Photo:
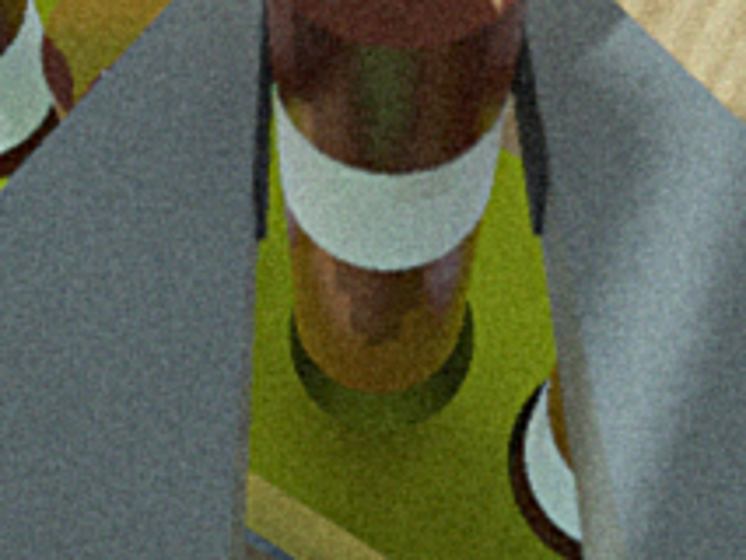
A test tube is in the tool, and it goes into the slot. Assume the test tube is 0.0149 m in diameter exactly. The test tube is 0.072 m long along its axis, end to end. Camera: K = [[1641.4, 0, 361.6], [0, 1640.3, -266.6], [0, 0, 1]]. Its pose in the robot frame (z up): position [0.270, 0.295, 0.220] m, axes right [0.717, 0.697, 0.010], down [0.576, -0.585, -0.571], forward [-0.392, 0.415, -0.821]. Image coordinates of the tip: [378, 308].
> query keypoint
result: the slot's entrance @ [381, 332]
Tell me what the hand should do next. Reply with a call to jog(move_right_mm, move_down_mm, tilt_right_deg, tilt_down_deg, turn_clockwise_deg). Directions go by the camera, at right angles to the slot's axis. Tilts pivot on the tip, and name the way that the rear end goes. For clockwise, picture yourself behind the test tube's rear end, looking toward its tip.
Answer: jog(0.5, -0.9, 0, 0, 0)

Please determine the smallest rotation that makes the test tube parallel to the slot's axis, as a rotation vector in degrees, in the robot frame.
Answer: [0, 0, 0]

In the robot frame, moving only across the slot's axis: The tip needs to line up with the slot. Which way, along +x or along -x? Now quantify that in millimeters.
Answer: 0.2 mm -x

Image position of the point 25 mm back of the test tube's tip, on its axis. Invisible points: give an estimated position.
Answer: [384, 214]

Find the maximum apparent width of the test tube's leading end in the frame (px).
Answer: 154

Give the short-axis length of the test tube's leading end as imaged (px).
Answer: 150

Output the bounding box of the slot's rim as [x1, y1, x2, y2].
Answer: [289, 240, 474, 431]

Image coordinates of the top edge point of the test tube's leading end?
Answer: [378, 233]

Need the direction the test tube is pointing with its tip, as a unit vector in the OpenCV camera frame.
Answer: [-0.01, 0.57, 0.82]

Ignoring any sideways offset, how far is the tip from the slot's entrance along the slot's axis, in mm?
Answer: Can't tell exactly when looking along the axis: roughly 2 to 19 mm. A side view would help.

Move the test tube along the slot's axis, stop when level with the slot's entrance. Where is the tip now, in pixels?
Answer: [376, 342]
